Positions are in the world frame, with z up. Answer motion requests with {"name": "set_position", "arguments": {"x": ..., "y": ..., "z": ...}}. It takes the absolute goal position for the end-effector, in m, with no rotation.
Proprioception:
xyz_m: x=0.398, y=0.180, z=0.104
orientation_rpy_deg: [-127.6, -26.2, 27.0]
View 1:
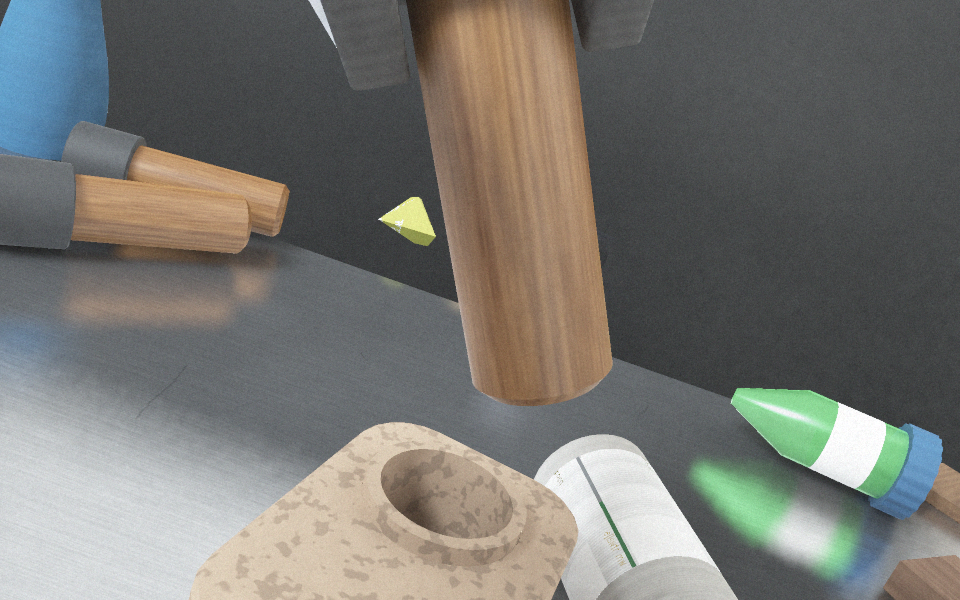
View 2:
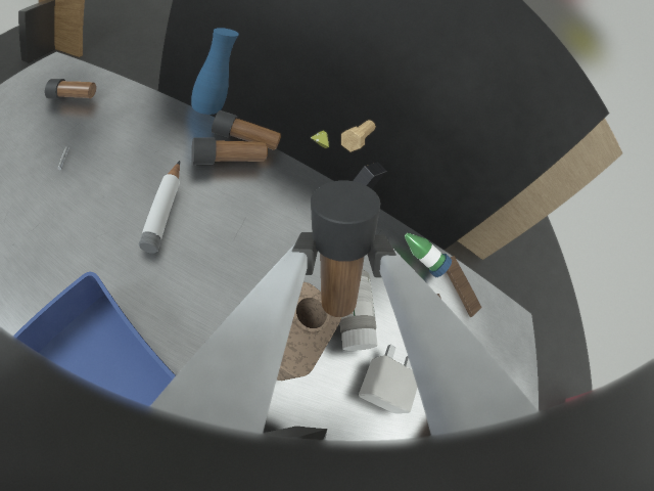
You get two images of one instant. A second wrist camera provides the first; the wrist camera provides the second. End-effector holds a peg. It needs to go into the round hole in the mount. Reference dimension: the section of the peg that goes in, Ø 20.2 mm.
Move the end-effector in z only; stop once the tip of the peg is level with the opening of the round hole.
{"name": "set_position", "arguments": {"x": 0.398, "y": 0.180, "z": 0.083}}

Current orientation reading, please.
[-127.6, -26.2, 27.0]
